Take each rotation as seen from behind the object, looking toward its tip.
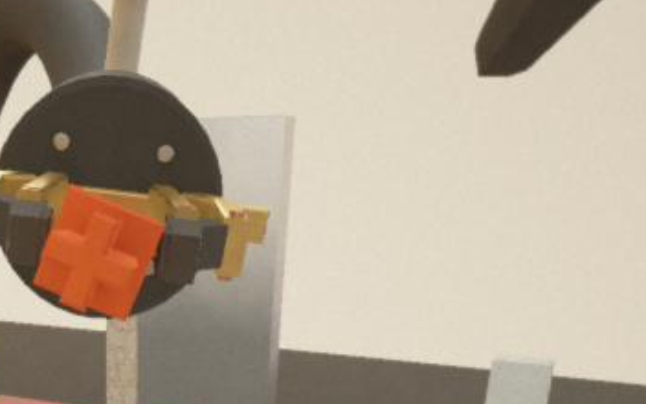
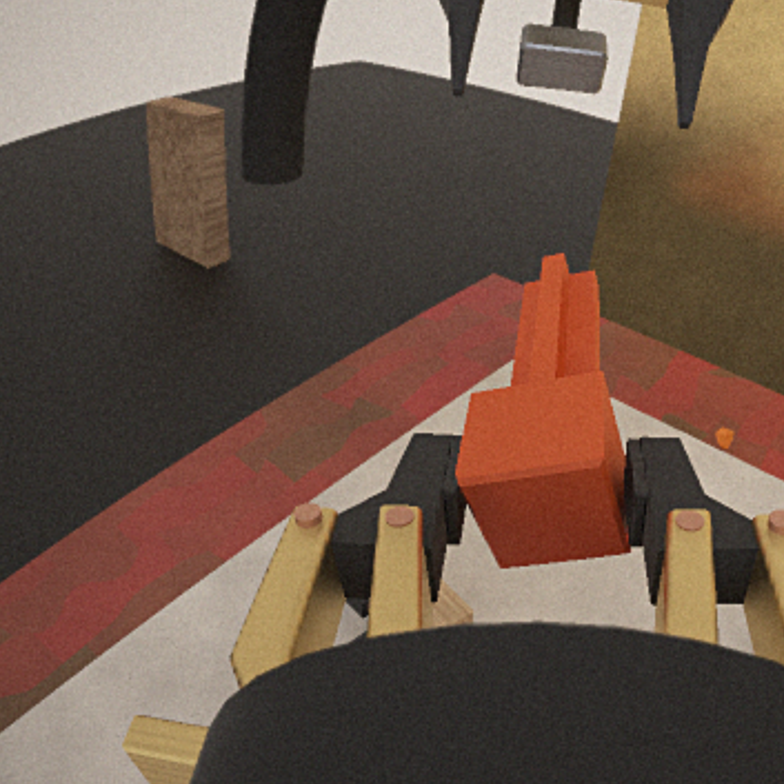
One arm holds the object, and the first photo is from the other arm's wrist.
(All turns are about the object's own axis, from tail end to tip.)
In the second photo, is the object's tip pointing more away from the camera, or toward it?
Away
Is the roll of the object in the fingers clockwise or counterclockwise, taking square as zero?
Counterclockwise
